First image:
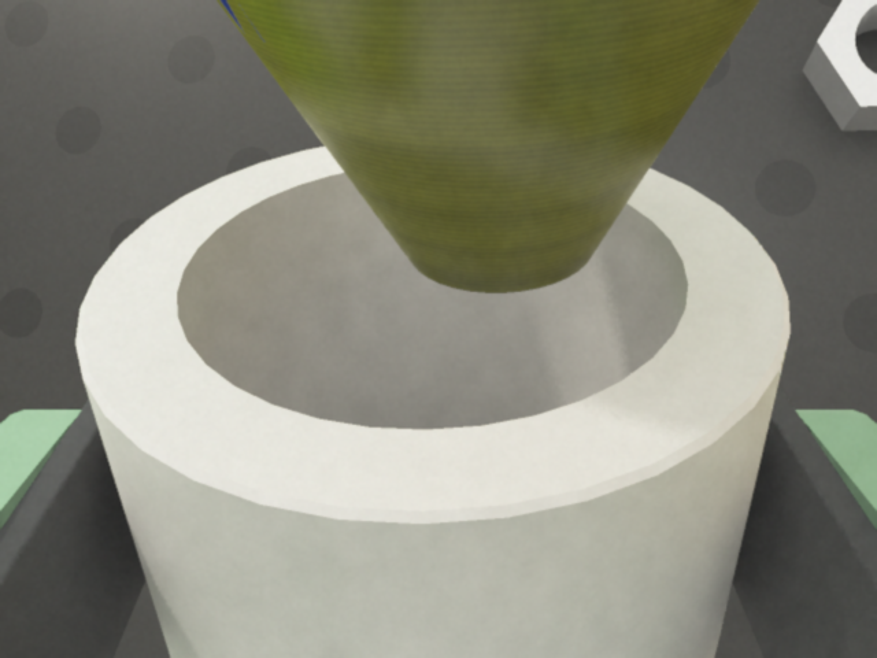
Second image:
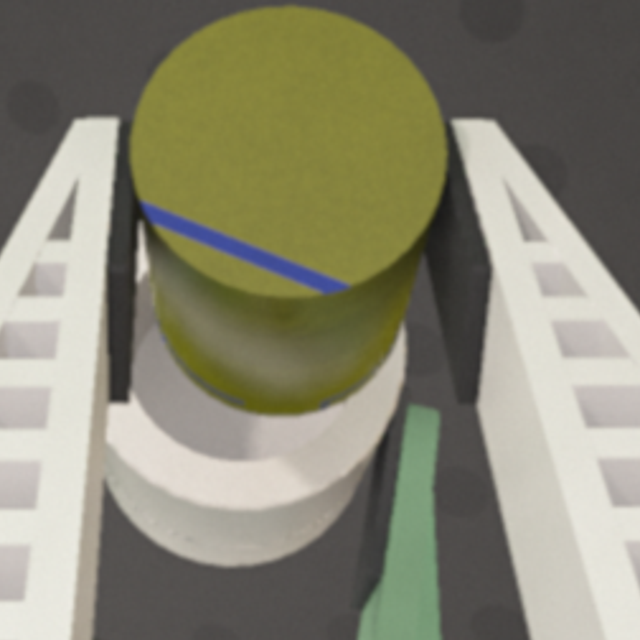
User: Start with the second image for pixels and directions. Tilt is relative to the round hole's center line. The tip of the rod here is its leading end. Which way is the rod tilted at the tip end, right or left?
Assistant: Right
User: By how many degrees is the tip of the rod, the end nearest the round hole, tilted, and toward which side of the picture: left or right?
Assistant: 2.0° to the right
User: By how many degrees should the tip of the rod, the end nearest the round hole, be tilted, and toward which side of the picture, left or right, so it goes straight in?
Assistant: 2.0° to the left
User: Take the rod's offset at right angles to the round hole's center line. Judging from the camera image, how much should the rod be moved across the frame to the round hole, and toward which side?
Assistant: 4.6 mm toward the left
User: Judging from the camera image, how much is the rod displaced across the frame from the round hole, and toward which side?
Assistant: 4.6 mm toward the right
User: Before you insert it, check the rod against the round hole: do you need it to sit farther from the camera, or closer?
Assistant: Closer
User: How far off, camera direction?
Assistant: 0.8 mm too far from the camera.
